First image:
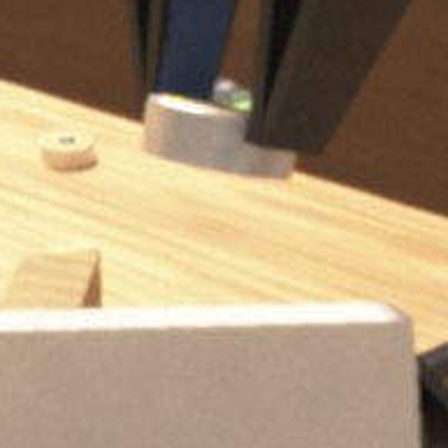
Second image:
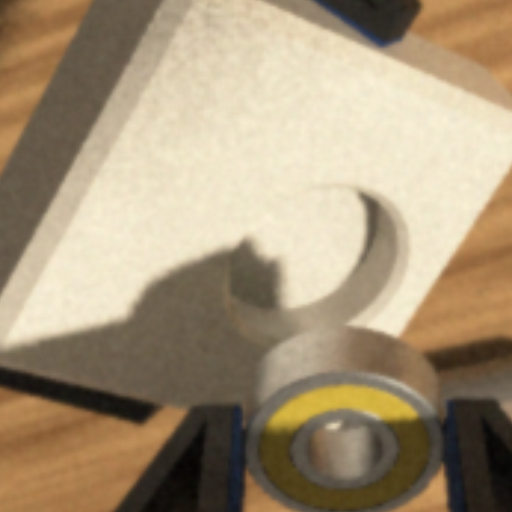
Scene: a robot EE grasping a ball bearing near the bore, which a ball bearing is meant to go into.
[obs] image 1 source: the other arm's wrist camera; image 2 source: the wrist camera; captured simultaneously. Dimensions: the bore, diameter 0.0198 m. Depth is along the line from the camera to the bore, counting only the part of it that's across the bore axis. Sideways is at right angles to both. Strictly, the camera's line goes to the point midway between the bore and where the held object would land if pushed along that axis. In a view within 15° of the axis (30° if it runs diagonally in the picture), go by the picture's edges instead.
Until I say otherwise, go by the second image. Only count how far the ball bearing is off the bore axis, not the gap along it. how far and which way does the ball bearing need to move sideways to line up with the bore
5 mm right
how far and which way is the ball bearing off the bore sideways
5 mm left
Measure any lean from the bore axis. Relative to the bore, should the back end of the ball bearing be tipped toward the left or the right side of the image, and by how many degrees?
Toward the right side, 19.0 degrees
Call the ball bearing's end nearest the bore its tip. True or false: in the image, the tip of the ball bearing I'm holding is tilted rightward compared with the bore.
True
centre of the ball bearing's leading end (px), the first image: [215, 163]
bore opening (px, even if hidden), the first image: [189, 323]
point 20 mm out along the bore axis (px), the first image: [185, 168]
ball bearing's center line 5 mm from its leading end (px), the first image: [223, 124]
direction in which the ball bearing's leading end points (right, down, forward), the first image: [-0.19, 0.96, 0.19]
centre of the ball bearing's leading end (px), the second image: [343, 402]
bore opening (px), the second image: [318, 270]
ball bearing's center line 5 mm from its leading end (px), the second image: [344, 437]
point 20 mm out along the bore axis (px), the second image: [390, 380]
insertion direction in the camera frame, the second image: [-0.39, -0.55, 0.74]
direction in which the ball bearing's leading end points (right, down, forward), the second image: [-0.04, -0.60, 0.80]
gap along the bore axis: 20 mm
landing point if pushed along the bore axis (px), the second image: [276, 290]
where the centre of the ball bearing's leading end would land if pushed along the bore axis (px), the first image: [220, 321]
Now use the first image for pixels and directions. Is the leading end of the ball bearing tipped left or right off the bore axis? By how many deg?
left, 12.1°
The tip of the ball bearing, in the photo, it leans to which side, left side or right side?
left
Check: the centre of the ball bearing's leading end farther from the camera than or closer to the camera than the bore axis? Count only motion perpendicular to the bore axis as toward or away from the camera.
closer
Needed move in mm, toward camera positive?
-3 mm
